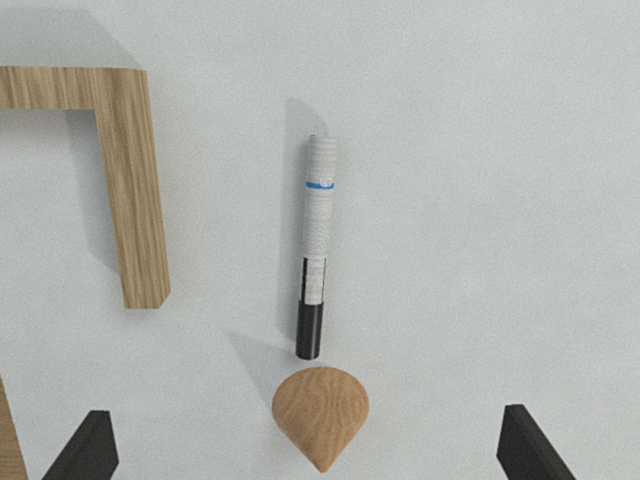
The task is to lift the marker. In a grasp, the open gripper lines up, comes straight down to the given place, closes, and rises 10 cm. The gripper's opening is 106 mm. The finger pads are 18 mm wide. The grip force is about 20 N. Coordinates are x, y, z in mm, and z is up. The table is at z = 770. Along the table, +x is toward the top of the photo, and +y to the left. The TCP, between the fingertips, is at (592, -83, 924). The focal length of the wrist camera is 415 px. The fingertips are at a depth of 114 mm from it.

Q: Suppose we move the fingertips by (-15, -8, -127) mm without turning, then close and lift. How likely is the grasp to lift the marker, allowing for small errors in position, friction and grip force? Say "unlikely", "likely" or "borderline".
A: unlikely

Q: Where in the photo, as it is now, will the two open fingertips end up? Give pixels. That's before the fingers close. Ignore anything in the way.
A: (230, 287) and (414, 286)

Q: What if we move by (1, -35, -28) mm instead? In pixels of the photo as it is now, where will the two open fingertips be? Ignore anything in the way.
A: (256, 367) and (565, 363)

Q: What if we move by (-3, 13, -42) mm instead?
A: (130, 357) and (416, 354)

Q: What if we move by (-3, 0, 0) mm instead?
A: (116, 444) and (498, 438)
